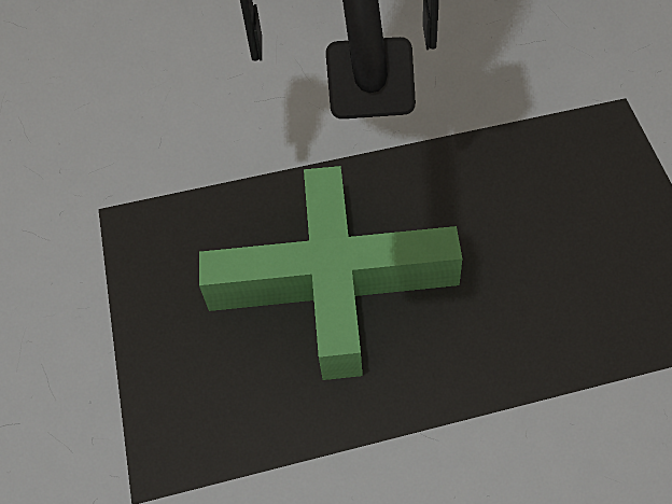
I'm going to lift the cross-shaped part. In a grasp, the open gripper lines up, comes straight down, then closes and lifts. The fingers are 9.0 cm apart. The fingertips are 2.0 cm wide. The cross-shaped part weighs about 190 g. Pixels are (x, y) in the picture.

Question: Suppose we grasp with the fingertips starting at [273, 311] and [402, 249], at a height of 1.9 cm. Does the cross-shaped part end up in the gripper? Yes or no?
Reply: No
